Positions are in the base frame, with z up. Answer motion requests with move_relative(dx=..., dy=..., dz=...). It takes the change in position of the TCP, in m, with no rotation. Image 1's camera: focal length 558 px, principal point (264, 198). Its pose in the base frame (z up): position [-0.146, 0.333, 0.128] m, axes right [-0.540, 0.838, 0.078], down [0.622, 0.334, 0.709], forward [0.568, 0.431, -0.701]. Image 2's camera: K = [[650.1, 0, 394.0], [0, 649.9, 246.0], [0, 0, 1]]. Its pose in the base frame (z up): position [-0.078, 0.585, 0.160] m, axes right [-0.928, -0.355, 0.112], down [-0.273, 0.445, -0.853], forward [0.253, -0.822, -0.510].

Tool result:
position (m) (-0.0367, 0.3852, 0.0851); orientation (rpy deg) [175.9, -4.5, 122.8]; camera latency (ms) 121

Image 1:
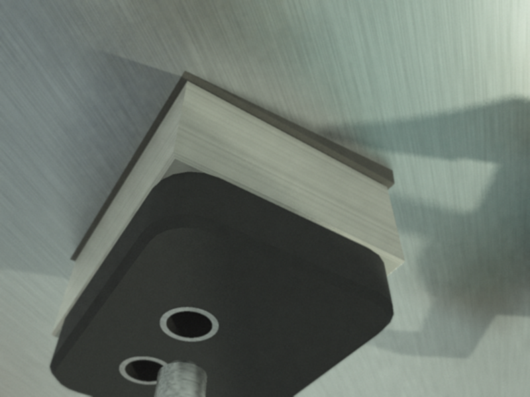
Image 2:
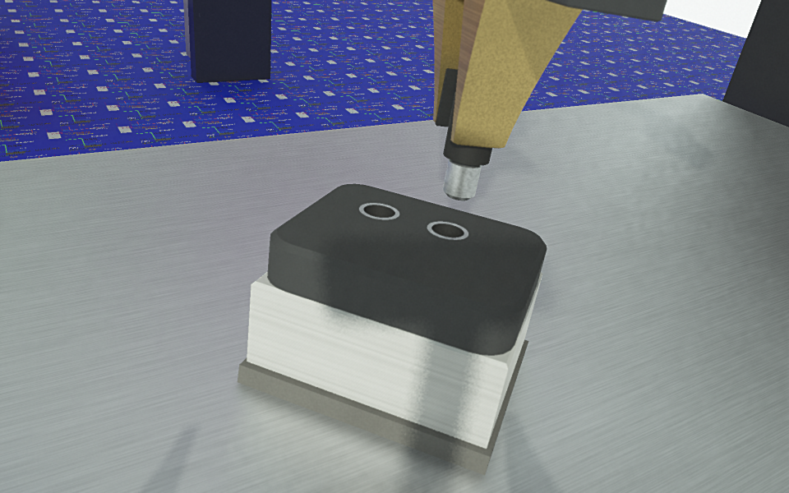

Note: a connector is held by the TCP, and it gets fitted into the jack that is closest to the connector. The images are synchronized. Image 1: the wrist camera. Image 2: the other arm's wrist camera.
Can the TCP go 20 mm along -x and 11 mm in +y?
move_relative(dx=-0.0200, dy=0.0110, dz=0.0000)

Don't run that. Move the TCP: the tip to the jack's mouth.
move_relative(dx=0.0010, dy=0.0018, dz=-0.0130)

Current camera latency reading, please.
121 ms
